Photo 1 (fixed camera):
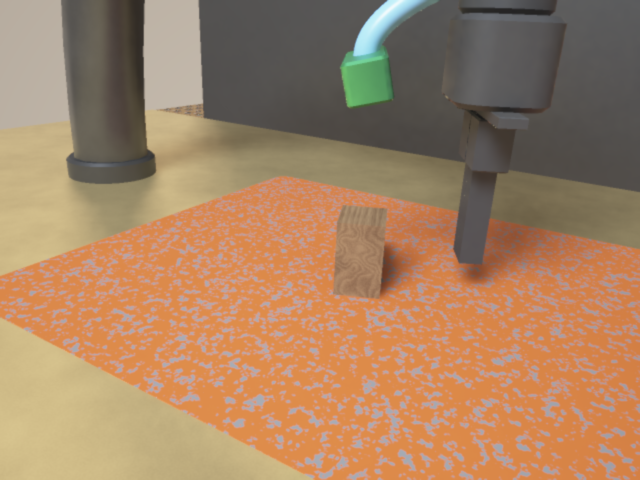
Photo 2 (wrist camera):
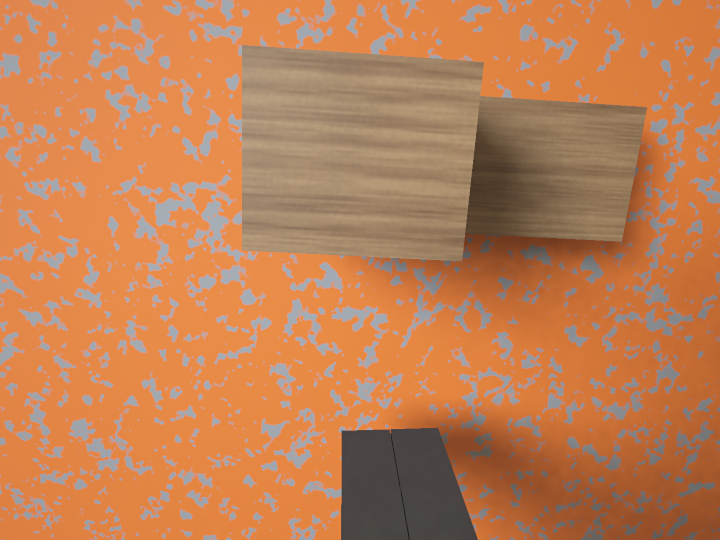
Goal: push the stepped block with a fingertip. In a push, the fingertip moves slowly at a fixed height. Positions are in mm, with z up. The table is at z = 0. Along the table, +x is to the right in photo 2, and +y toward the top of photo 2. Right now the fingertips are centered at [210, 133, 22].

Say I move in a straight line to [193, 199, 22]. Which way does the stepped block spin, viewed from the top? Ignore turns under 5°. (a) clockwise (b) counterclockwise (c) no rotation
a
